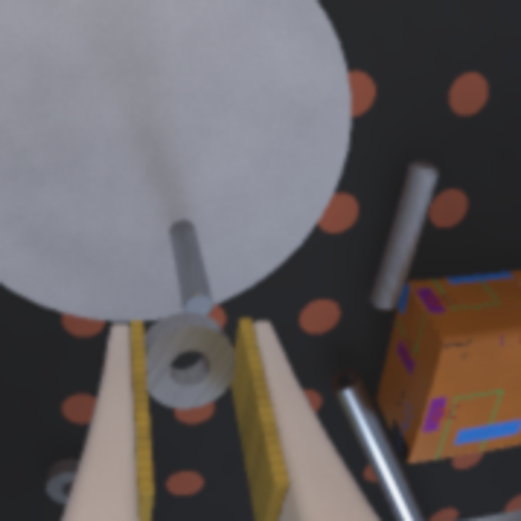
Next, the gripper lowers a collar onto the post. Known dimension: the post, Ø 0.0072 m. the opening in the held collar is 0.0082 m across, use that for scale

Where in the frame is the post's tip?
[198, 307]
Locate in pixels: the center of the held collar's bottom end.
[183, 352]
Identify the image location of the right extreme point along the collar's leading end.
[227, 341]
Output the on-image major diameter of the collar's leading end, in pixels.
91 px
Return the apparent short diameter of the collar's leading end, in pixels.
78 px
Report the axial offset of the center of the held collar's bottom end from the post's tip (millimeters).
17.6 mm
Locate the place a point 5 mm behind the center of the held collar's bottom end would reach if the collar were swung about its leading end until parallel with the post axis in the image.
[185, 367]
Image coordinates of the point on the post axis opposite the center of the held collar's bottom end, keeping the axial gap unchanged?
[207, 352]
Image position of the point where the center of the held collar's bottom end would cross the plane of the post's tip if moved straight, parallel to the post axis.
[176, 306]
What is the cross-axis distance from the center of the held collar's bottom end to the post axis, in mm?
5.1 mm
